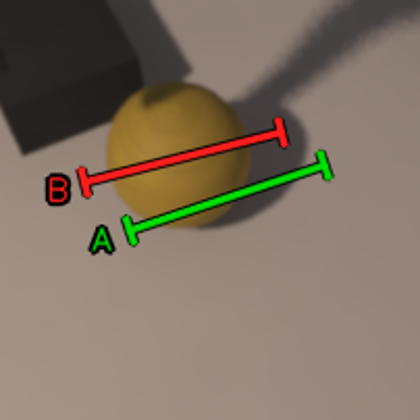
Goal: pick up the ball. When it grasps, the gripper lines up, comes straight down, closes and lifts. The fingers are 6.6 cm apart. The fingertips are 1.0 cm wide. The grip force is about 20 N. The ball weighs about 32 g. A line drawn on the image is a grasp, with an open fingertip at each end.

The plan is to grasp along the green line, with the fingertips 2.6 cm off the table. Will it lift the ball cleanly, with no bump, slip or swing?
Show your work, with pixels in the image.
Open fingertips: [129, 230] and [324, 165]
Way in: clear.
The fingers overlap it by 1.3 cm from their tips.
They only catch its edge, so the first finger pushes it aside.
Answer: No.
